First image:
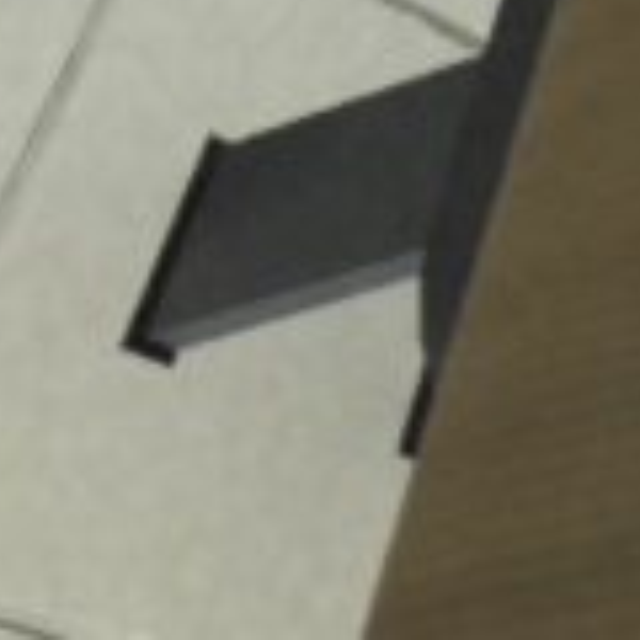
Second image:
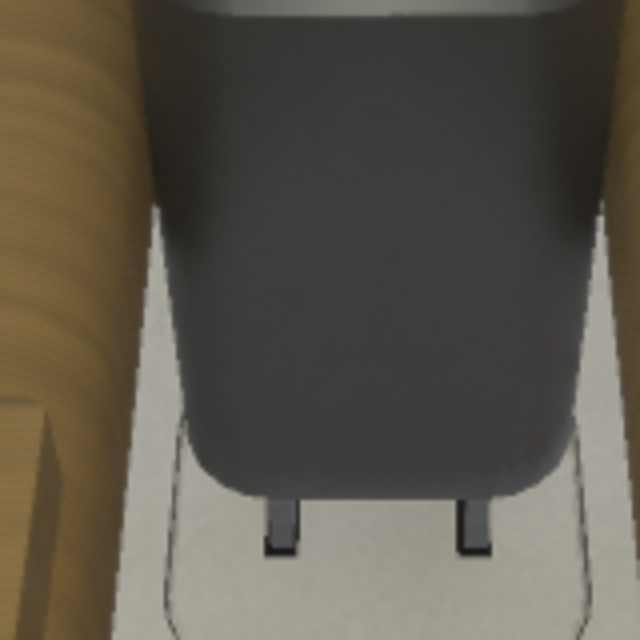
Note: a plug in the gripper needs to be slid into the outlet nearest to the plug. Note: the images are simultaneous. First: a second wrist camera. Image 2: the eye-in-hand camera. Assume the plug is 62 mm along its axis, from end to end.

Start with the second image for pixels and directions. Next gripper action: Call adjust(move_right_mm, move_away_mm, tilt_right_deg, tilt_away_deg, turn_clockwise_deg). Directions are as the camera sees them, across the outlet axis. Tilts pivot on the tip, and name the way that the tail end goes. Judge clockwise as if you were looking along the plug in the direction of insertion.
adjust(-0.1, 0.0, 0, 0, 0)
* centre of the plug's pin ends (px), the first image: x=331, y=304
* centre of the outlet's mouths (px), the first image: x=326, y=304
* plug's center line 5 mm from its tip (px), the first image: x=426, y=274
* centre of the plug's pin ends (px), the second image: x=379, y=506
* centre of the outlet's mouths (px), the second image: x=377, y=508
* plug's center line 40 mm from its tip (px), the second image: x=378, y=126
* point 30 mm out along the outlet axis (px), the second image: x=377, y=241
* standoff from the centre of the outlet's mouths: 0 mm
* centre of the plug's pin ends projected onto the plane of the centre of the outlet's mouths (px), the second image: x=379, y=508
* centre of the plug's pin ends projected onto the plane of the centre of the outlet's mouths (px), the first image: x=328, y=305
